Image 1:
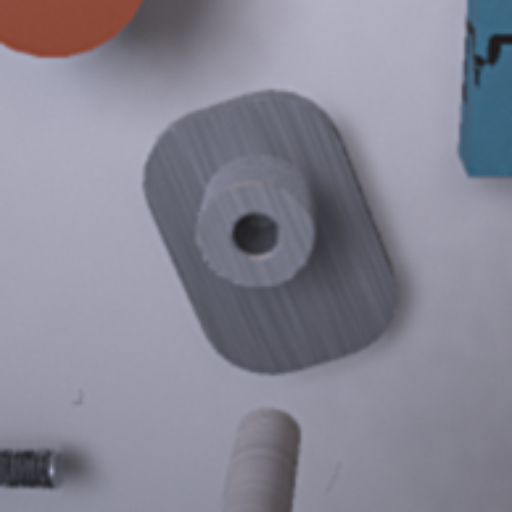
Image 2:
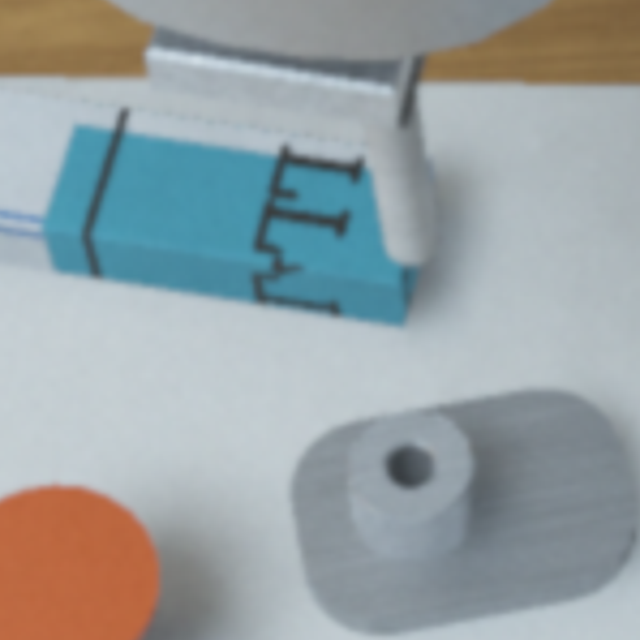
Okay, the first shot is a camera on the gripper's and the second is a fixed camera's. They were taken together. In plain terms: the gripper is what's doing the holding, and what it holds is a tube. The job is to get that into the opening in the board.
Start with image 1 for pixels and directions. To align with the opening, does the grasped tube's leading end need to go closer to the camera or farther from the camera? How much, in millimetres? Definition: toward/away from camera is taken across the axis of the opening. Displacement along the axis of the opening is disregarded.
closer, 2 mm

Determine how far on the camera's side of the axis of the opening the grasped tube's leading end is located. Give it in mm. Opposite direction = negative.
-2

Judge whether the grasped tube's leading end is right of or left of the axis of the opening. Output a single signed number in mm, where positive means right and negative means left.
4

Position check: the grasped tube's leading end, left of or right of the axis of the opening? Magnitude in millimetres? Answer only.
right, 4 mm

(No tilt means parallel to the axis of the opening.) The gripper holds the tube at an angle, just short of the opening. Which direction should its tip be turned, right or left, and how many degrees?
Left, 3.0 degrees

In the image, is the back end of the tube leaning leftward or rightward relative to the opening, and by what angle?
Leftward, 3.0°

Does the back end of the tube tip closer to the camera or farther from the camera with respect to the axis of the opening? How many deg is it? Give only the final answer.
closer, 1.8°
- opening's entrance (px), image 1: (255, 235)
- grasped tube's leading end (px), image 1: (269, 434)
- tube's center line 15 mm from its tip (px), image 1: (256, 507)
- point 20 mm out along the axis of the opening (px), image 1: (249, 290)
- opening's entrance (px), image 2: (410, 465)
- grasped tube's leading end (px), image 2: (412, 241)
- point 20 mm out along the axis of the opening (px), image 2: (404, 397)
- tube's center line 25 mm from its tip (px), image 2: (395, 137)
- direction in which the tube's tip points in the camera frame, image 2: [0.03, 0.46, 0.89]
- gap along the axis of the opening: 55 mm
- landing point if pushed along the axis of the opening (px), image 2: (427, 443)
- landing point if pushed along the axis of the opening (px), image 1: (280, 247)

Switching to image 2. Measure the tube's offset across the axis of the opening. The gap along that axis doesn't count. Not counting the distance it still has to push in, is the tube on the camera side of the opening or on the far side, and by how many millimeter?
On the far side, 3 mm.

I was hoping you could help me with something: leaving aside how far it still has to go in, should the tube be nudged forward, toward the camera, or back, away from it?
forward
